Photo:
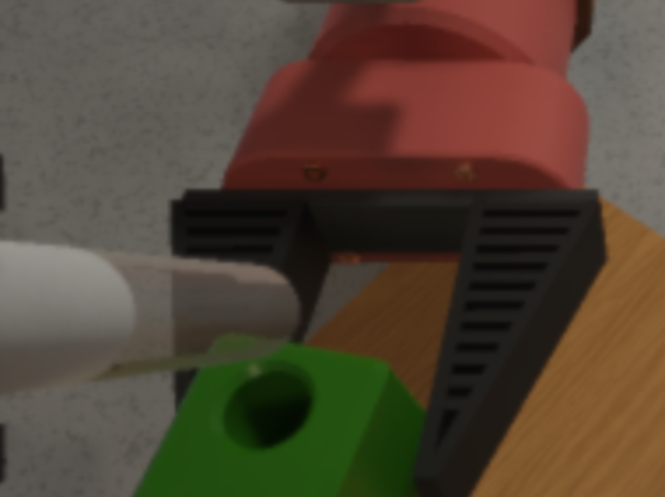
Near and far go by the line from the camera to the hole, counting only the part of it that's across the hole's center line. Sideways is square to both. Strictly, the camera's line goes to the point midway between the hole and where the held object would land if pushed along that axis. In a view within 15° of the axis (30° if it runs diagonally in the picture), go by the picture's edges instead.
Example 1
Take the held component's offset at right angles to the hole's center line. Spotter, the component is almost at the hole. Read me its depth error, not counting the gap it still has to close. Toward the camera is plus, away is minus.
+9.4 mm
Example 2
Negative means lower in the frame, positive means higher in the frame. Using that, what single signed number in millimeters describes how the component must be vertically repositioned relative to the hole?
-8.9 mm
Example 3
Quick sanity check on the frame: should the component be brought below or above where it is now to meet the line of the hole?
Below
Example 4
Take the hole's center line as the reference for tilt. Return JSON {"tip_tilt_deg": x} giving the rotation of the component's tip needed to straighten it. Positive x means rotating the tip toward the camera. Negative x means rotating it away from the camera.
{"tip_tilt_deg": 24}
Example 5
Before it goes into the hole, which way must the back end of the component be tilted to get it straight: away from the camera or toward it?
The back end must be tilted 24° away from the camera.
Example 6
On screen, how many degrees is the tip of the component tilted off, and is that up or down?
16°, up
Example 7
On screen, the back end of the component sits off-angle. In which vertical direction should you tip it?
Up
